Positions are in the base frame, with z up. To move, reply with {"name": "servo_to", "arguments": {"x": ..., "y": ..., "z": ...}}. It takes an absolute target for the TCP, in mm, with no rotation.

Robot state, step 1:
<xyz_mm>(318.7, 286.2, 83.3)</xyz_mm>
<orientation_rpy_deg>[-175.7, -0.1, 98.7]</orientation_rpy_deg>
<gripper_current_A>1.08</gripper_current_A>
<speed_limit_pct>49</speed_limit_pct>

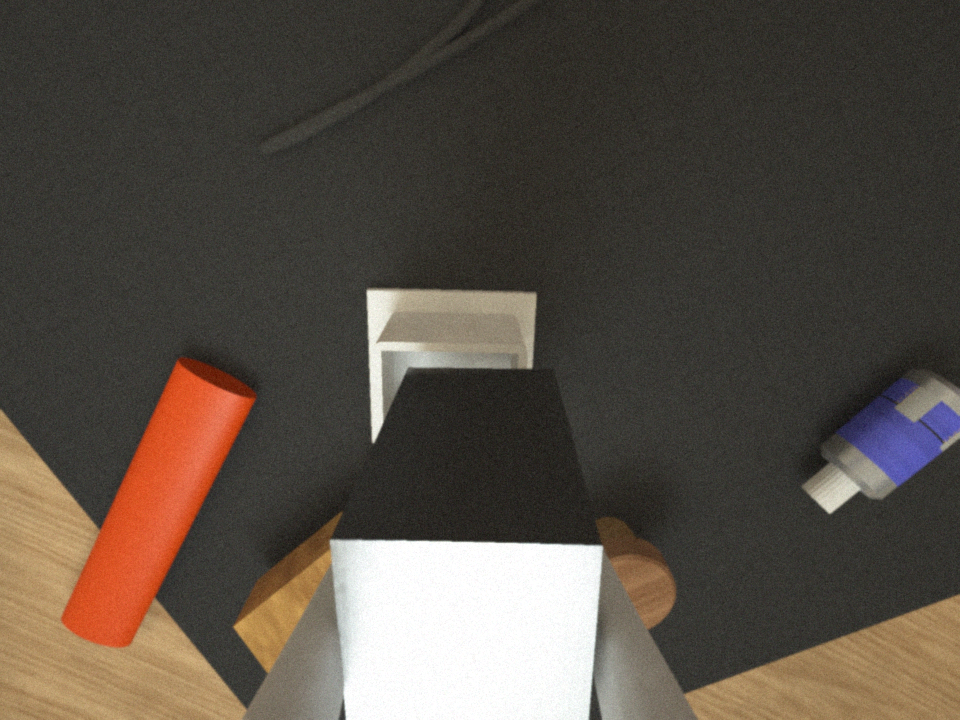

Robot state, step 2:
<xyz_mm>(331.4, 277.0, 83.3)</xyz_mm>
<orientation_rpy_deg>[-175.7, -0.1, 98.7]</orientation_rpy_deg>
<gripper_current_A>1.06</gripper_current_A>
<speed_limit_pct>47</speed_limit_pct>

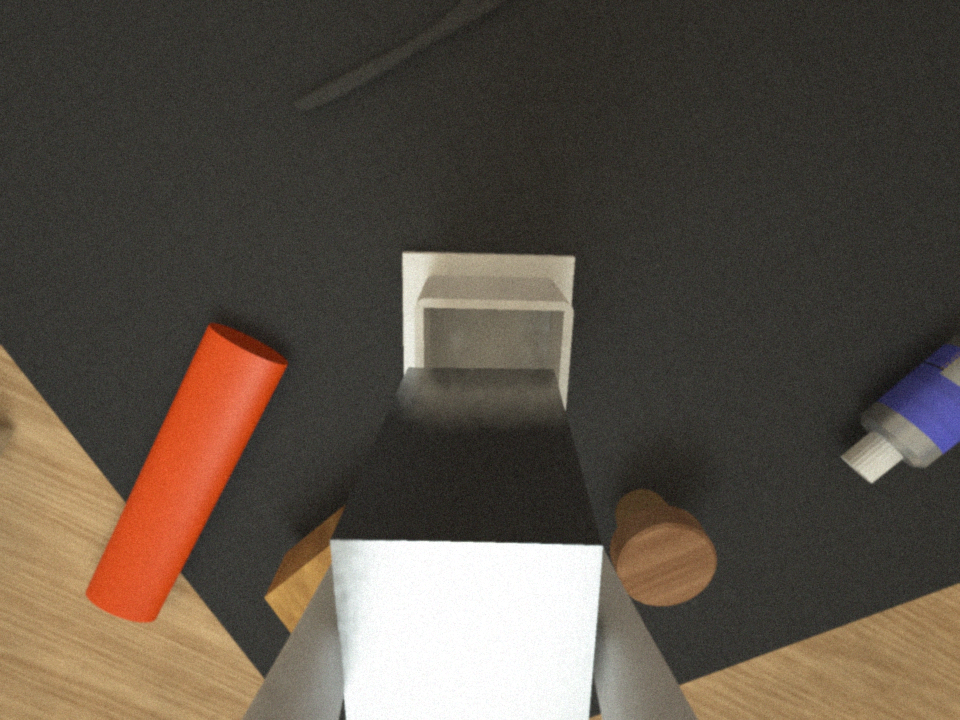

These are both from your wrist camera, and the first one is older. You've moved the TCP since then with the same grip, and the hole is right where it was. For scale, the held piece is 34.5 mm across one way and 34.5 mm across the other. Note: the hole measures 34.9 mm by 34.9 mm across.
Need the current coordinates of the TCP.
(331.4, 277.0, 83.3)
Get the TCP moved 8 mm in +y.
{"name": "servo_to", "arguments": {"x": 331.4, "y": 285.0, "z": 83.3}}
